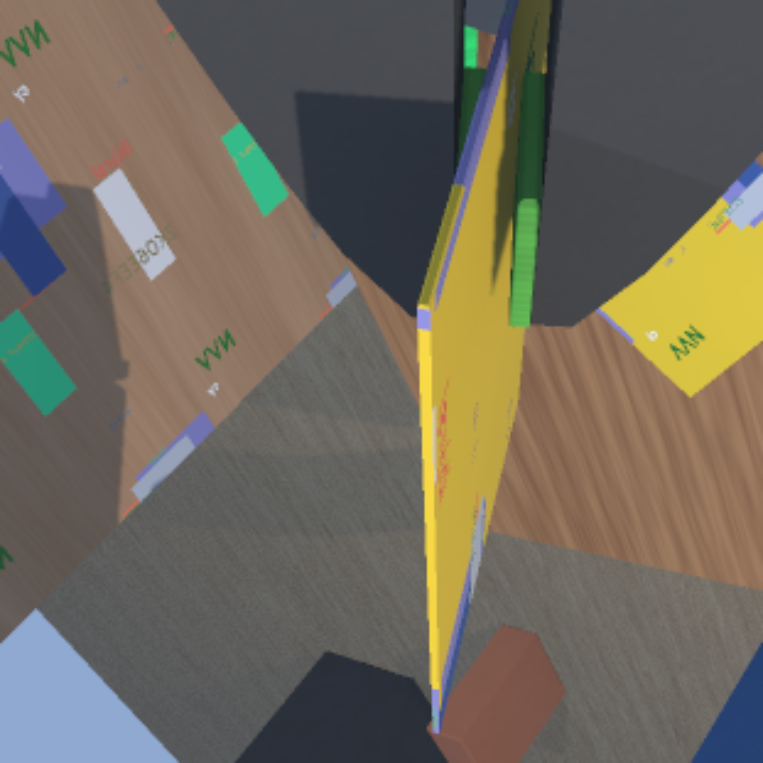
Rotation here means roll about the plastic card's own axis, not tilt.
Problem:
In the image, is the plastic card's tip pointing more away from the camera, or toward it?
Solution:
Away
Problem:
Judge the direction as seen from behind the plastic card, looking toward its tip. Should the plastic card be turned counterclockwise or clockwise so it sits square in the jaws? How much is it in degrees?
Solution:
9 deg counterclockwise
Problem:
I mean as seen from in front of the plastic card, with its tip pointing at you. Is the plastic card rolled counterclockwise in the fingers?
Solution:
Yes
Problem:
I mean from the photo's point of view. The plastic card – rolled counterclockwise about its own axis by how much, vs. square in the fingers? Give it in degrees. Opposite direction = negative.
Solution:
-9
